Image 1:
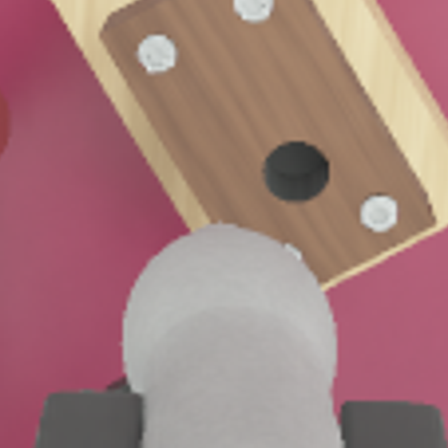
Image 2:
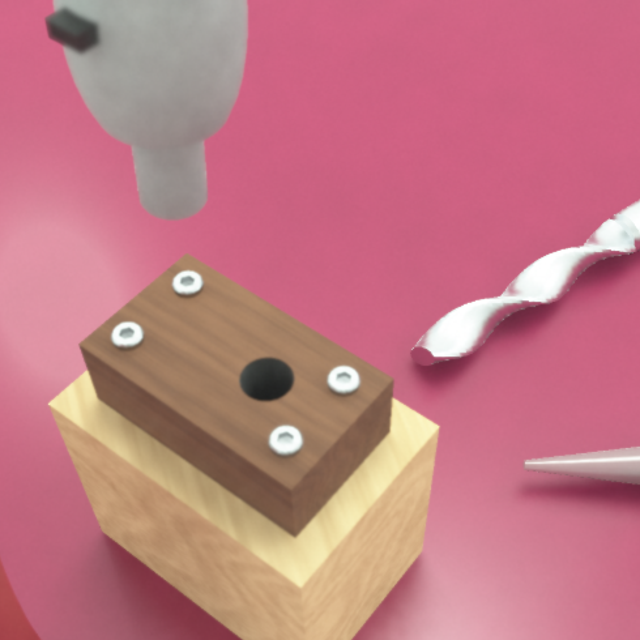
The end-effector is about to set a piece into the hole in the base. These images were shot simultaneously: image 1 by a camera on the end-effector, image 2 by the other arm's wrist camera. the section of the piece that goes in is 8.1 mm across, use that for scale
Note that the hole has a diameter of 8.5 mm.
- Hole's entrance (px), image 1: (296, 172)
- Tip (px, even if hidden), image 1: (219, 257)
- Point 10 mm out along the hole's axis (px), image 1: (297, 194)
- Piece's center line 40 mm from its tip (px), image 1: (236, 405)
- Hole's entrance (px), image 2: (266, 379)
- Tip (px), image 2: (174, 198)
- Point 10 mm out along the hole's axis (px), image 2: (262, 338)
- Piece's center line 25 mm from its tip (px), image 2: (152, 6)
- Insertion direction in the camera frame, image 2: [-0.01, 0.58, 0.81]
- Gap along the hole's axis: 0.0389 m
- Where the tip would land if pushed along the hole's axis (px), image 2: (209, 388)
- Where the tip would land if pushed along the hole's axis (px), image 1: (228, 159)
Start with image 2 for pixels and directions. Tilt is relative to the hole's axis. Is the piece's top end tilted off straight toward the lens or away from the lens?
Away from the lens, 1.7 degrees.
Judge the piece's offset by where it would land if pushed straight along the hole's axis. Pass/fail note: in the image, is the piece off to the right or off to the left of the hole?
Off to the left
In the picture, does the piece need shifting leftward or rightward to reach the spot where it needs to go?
It needs shifting rightward.
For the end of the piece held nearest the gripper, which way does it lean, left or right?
right
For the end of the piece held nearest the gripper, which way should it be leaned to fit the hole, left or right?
left
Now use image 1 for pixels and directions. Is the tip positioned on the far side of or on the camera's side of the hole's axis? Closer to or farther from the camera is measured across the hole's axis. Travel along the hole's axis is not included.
Camera's side
